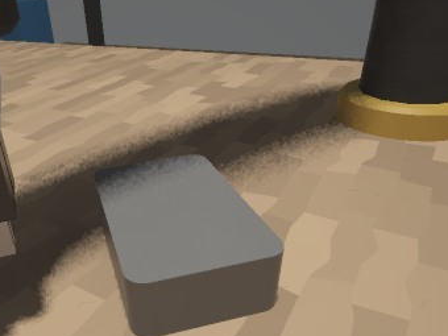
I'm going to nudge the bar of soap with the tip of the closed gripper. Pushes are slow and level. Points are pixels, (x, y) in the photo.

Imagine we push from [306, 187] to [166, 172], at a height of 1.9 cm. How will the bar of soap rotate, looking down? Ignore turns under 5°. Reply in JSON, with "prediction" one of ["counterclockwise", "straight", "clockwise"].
{"prediction": "counterclockwise"}
